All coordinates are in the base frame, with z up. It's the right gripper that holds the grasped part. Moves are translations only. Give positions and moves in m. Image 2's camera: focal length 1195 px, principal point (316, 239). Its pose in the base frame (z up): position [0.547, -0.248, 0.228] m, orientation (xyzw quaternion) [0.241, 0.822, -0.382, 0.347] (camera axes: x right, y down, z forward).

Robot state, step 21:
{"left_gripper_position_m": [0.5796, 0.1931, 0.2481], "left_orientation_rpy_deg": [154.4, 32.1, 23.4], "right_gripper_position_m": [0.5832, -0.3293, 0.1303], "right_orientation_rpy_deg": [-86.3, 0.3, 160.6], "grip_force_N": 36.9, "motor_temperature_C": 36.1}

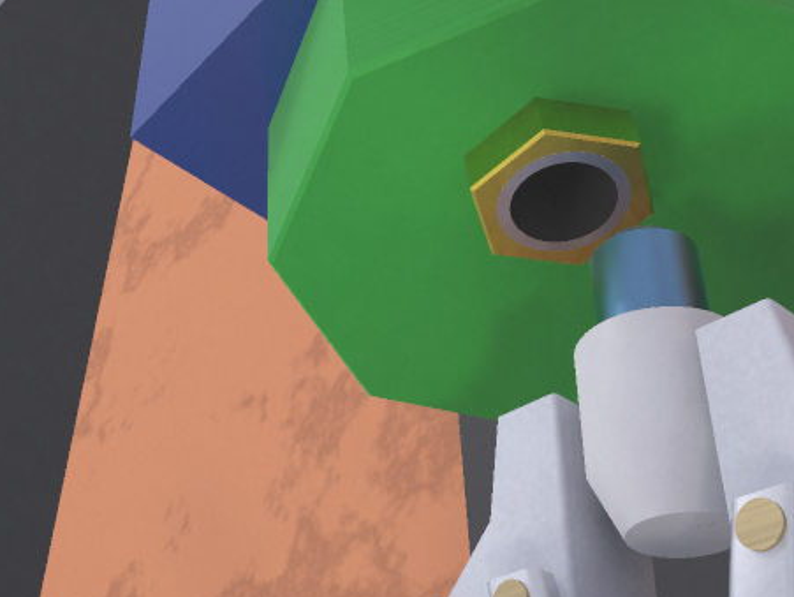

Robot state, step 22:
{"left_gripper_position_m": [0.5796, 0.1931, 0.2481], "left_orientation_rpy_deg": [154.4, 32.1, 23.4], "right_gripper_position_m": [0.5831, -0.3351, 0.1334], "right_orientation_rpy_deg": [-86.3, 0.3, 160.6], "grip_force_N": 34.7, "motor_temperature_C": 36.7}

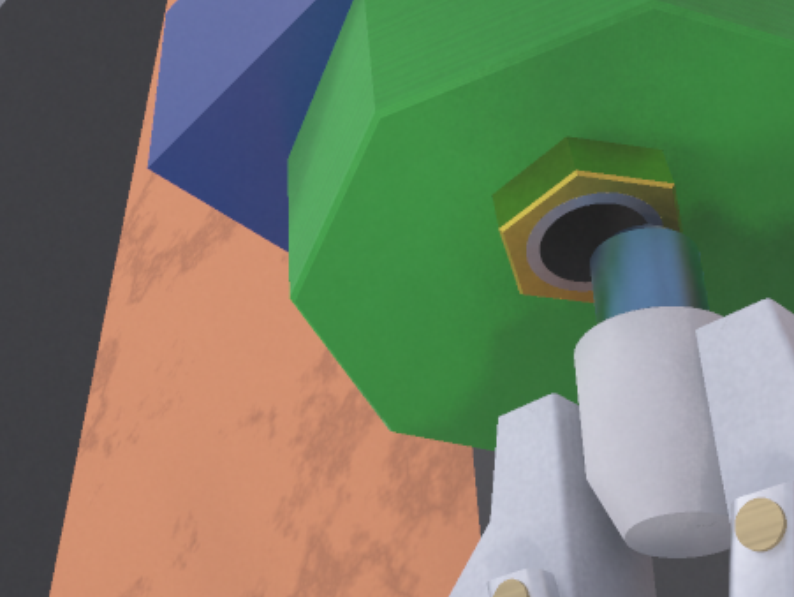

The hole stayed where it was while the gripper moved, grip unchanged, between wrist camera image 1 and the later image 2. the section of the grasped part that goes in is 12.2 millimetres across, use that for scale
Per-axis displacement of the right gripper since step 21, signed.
[-0.0001, -0.0058, 0.0031]

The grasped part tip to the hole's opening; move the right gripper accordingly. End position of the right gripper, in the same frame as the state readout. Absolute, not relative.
[0.5869, -0.3379, 0.1362]

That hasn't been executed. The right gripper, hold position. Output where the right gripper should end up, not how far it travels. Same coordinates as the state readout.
[0.5831, -0.3351, 0.1334]
